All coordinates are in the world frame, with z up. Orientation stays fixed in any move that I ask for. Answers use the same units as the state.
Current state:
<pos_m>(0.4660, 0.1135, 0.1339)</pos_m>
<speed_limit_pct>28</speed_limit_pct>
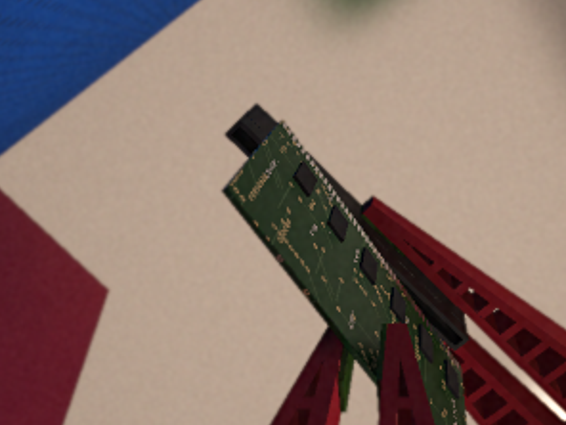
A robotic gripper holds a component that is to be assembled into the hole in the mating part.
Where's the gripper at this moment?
(0.4660, 0.1135, 0.1339)
